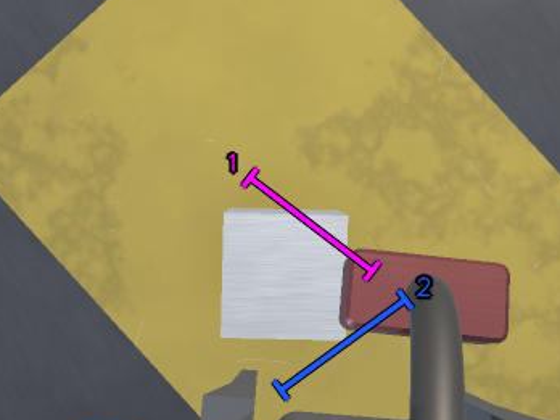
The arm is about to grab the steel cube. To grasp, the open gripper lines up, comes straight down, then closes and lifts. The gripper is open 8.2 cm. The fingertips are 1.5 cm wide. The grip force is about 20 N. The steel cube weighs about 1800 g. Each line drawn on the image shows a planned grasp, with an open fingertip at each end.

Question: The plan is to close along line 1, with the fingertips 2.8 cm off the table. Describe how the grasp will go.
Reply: It slips out as the fingers close.
